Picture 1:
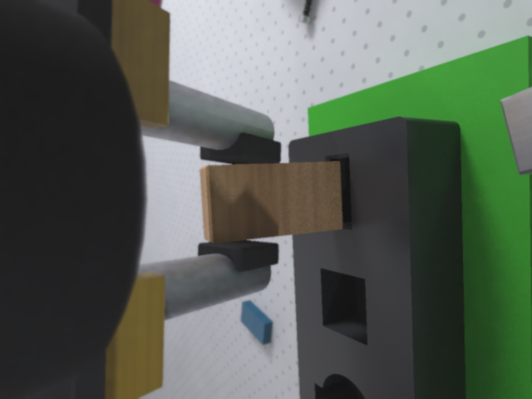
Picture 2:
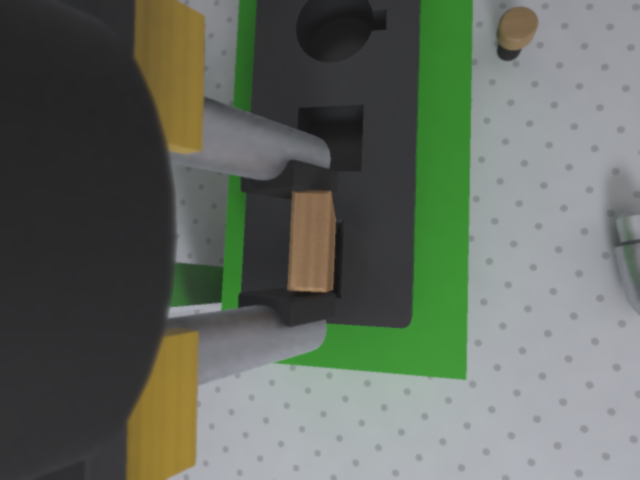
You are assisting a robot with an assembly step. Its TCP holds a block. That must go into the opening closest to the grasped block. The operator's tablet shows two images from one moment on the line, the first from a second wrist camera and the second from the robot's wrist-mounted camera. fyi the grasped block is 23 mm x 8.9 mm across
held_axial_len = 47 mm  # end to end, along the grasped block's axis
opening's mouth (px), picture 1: [338, 191]
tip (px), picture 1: [335, 195]
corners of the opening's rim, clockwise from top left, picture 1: [327, 159], [346, 156], [349, 226], [329, 224]
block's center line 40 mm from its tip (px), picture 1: [226, 202]
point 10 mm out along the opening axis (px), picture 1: [316, 193]
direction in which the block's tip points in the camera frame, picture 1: [0.92, -0.07, 0.38]
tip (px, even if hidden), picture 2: [320, 254]
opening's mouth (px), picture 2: [324, 257]
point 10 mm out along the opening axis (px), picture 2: [317, 255]
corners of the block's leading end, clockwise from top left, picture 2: [311, 221], [333, 222], [330, 287], [308, 286]
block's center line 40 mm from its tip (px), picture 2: [311, 242]
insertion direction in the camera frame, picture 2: [0.22, 0.08, 0.97]
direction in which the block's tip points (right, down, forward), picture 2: [0.06, 0.08, 0.99]
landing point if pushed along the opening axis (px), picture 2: [322, 254]
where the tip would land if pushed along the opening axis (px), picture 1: [339, 194]
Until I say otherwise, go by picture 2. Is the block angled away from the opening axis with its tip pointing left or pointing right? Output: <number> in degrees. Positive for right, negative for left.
-9
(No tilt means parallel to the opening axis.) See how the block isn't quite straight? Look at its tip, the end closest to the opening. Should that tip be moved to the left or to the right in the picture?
Right
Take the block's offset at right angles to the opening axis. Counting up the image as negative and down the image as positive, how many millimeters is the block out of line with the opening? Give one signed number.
-1 mm
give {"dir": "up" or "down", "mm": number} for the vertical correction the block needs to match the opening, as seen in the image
{"dir": "down", "mm": 1}
